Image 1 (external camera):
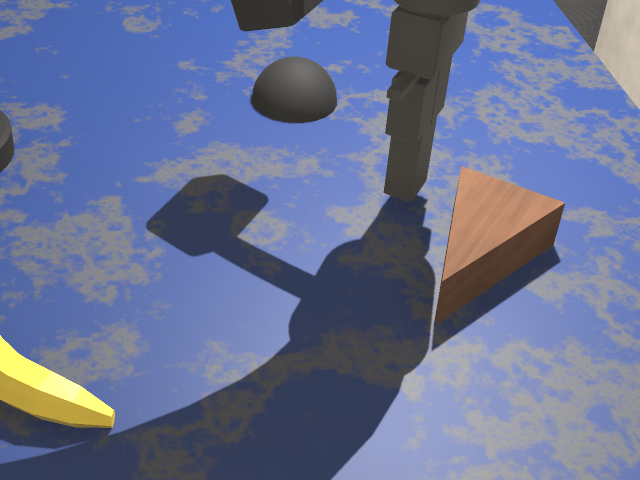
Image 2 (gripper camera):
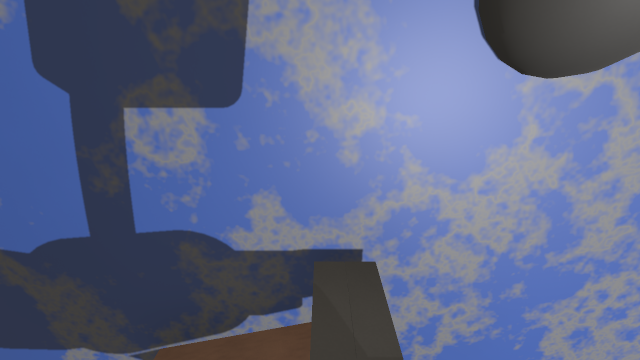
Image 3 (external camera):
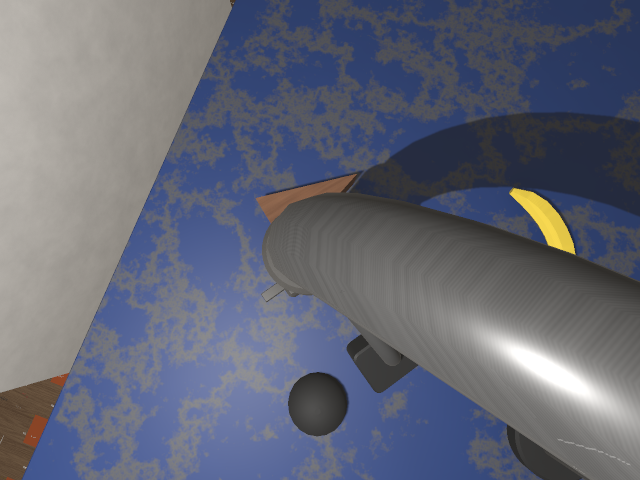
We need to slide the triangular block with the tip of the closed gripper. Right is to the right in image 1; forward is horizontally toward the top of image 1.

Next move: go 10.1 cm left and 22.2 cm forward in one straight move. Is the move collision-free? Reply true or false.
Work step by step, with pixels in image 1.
Path of the gripper's tip: (404, 188) to (266, 26)
Height above the table: 0.9 cm to 0.9 cm
After 10.5 cm, a finger hits the dome at (331, 98).
Answer: false
